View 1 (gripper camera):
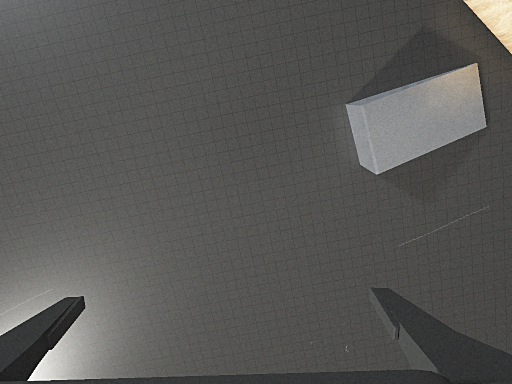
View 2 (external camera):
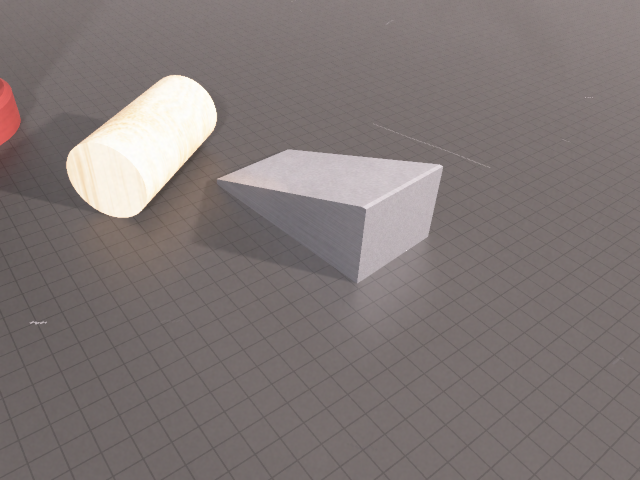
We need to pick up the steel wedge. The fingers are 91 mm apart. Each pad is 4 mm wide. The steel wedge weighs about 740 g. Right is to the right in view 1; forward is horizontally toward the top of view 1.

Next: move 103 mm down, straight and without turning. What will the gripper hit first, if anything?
Nothing

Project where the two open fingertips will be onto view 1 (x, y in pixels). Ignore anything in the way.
(163, 206) and (315, 202)

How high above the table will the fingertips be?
69 mm

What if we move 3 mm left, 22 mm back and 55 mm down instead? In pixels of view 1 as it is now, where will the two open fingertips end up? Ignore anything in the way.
(135, 278) and (323, 273)

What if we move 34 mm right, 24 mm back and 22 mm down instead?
(202, 324) and (430, 317)
